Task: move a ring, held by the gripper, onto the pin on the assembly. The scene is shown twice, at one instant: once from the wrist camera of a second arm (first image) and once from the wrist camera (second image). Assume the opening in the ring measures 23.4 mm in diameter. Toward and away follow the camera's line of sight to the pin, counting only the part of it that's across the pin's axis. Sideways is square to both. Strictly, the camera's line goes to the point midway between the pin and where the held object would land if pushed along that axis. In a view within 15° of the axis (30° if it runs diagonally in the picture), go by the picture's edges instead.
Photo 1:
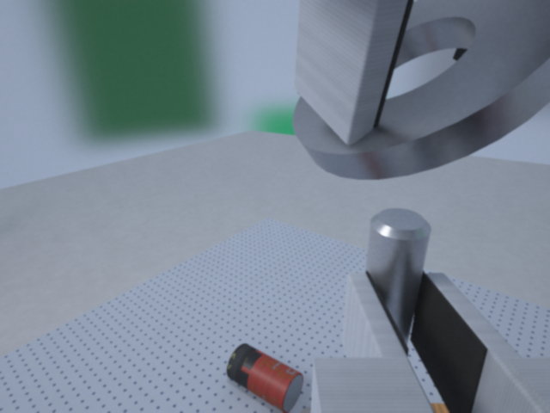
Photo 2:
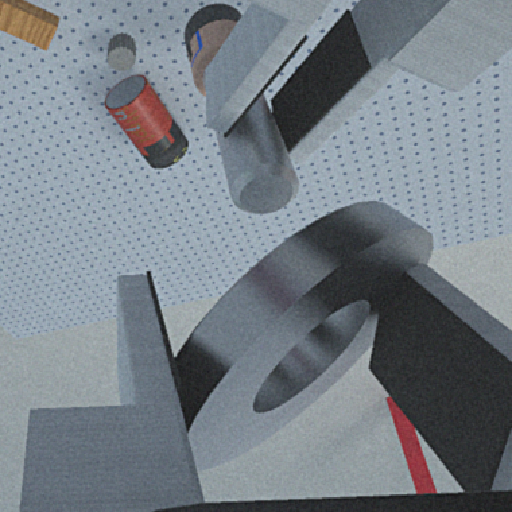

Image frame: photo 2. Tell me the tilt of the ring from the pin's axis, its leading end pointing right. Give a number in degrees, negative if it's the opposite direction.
-31
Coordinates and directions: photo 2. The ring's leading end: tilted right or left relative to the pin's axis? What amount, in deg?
Left, 31 degrees
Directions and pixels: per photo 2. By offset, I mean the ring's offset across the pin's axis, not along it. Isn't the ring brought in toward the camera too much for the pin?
No
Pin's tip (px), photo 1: (401, 218)
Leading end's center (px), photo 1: (415, 87)
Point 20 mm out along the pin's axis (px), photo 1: (415, 128)
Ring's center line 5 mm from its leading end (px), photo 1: (407, 66)
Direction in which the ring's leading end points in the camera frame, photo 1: [0.55, 0.62, 0.56]
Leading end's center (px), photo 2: (278, 326)
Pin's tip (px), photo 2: (266, 195)
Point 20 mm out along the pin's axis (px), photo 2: (292, 276)
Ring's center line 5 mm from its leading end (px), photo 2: (303, 350)
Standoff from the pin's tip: 27 mm
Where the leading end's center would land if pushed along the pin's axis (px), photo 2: (247, 211)
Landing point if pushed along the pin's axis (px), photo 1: (397, 207)
